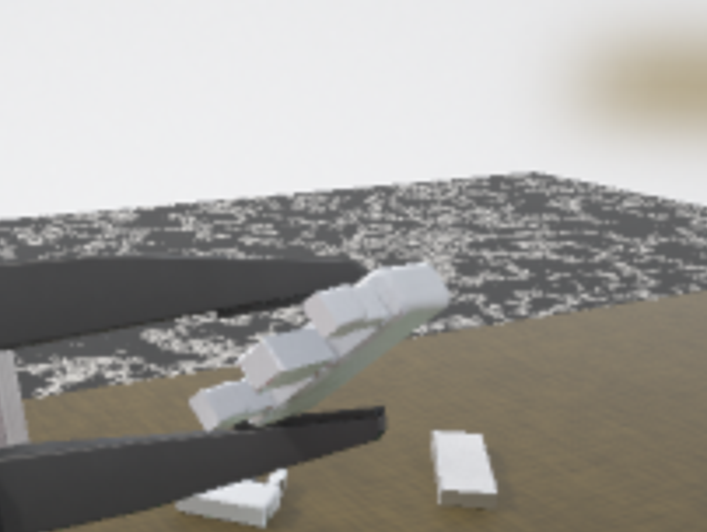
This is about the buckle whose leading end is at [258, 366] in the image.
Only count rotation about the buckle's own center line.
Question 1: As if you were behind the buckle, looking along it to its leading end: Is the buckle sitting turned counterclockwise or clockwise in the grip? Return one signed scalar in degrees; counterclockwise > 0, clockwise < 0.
-28
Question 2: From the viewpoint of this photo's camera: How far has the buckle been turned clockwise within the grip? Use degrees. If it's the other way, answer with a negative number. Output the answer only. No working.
-28
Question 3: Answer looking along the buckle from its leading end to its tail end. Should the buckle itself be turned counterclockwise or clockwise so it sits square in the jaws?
clockwise
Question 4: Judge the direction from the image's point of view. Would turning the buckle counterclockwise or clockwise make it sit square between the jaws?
clockwise
